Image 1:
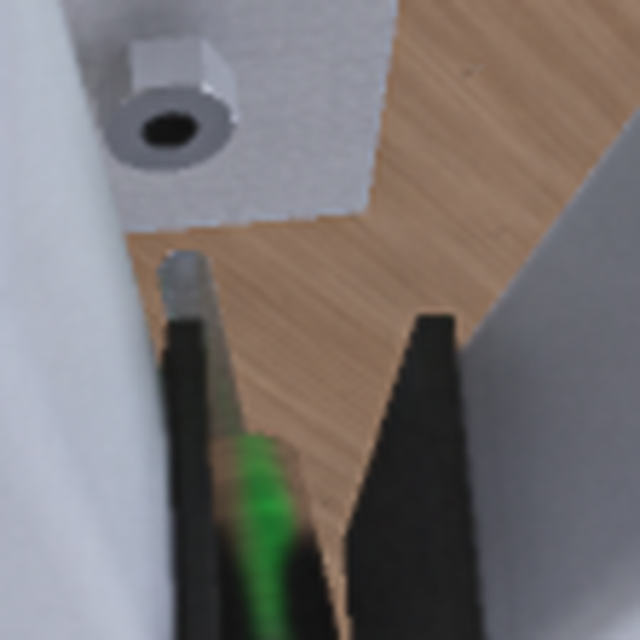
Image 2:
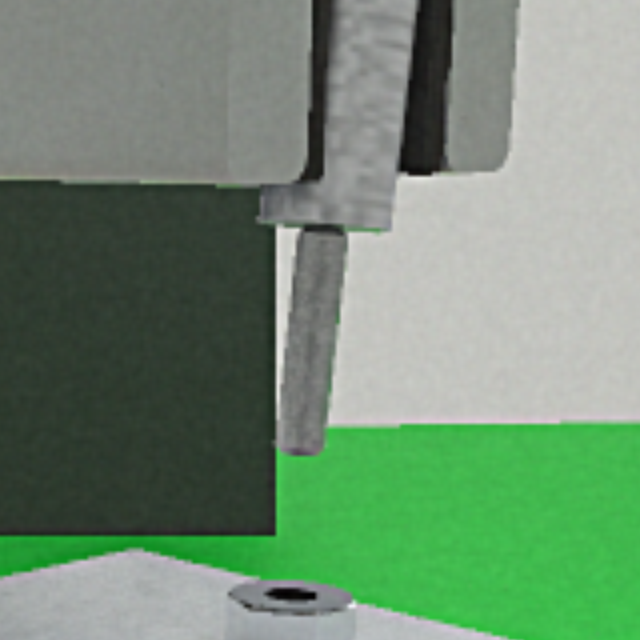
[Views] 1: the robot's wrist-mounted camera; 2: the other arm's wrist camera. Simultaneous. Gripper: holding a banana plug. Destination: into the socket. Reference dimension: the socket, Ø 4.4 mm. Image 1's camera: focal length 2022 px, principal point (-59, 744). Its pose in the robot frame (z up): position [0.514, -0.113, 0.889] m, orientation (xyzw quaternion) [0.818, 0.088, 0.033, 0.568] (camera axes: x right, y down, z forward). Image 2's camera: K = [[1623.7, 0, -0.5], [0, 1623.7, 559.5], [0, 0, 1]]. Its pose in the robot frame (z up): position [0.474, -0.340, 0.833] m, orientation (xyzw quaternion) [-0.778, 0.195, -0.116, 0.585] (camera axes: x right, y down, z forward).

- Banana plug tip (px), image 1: (181, 260)
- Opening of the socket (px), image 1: (169, 130)
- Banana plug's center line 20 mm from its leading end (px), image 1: (232, 498)
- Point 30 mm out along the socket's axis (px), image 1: (201, 482)
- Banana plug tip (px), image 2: (298, 454)
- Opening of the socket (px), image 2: (291, 595)
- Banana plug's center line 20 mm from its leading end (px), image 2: (326, 201)
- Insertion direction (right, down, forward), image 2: [-0.01, 0.97, 0.23]
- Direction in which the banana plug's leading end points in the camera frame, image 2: [-0.08, 0.98, 0.16]
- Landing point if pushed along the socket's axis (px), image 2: (290, 594)
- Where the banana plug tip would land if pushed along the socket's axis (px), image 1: (169, 129)
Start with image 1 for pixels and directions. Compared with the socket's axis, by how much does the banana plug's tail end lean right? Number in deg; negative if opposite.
6
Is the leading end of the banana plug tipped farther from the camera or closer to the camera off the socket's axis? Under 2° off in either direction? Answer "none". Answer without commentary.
none
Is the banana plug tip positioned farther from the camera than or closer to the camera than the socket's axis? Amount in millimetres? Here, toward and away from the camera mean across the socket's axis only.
0.1 mm closer
